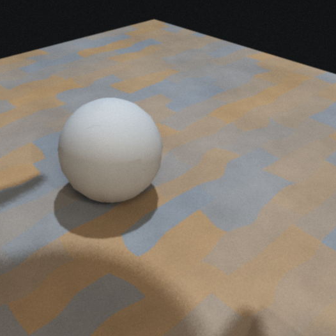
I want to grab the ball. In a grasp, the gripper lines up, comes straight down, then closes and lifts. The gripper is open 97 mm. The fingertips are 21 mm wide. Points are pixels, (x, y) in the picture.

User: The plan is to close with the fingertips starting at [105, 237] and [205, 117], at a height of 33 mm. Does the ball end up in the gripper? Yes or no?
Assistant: No
